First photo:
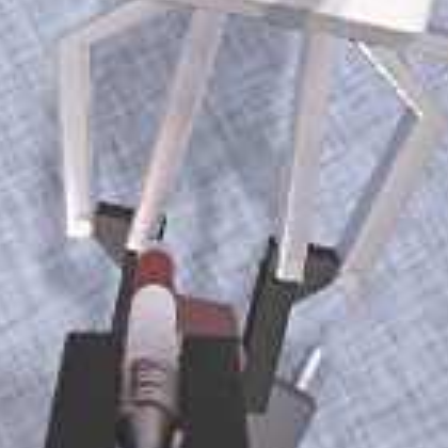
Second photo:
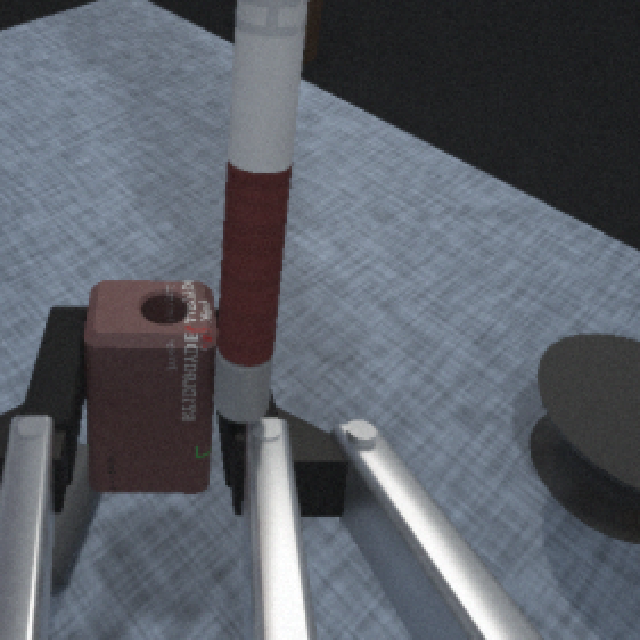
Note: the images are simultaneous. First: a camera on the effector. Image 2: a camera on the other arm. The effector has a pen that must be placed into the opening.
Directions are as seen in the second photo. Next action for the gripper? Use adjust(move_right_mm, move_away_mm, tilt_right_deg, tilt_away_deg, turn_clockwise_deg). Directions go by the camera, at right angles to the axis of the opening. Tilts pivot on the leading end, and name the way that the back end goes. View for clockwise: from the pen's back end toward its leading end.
adjust(-14.2, 27.5, 0, 0, 0)
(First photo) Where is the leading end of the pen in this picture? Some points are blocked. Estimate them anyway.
[155, 256]
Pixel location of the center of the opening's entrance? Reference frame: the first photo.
[179, 375]
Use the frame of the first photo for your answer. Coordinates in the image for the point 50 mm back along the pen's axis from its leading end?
[153, 314]
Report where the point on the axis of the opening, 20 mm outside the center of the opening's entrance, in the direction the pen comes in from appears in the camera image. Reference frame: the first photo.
[180, 406]
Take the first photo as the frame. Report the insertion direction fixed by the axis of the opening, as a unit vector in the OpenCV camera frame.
[-0.04, -0.05, 1.00]
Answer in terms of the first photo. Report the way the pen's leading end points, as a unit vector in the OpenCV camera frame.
[-0.04, -0.05, 1.00]
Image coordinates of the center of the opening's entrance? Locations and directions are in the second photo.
[164, 306]
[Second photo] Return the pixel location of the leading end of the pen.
[240, 405]
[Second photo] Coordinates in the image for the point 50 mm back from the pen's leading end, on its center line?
[262, 120]
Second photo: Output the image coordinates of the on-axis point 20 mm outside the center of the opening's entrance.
[166, 219]
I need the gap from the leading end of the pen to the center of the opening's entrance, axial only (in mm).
3.2 mm
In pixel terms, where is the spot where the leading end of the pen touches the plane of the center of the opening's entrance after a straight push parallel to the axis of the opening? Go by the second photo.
[239, 420]
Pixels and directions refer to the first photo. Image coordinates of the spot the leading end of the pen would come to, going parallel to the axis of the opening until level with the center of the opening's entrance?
[155, 253]
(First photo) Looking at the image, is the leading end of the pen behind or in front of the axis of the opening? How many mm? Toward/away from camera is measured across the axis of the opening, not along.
in front, 30.5 mm
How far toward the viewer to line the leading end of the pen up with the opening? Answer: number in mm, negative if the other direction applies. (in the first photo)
-30.5
